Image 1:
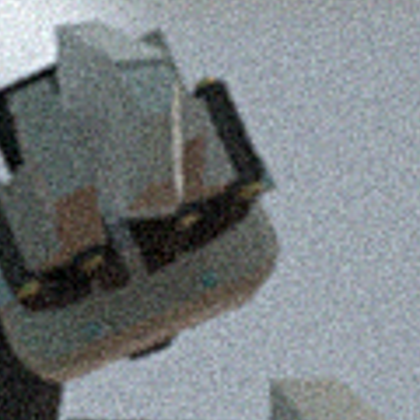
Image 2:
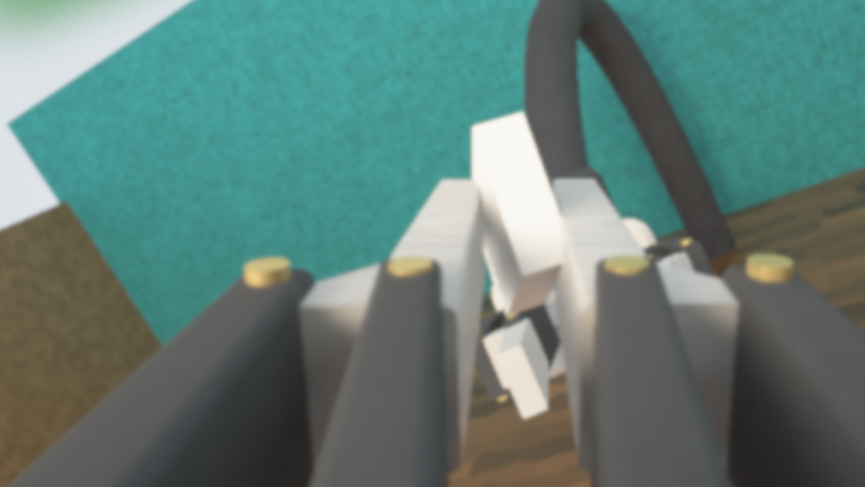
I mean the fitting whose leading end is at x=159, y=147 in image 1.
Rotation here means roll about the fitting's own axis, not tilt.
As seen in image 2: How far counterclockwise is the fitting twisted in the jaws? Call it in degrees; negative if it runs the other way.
+18
